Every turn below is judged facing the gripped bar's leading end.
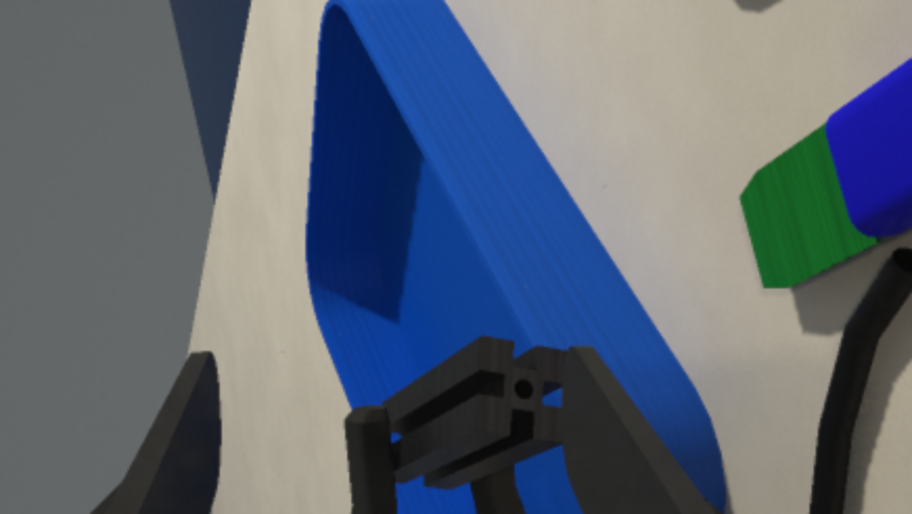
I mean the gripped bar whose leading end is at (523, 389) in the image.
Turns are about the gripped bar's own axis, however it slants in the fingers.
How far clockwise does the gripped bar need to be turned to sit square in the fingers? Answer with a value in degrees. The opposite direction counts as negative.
-16
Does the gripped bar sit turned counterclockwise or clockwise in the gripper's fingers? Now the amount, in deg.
Clockwise, 16°
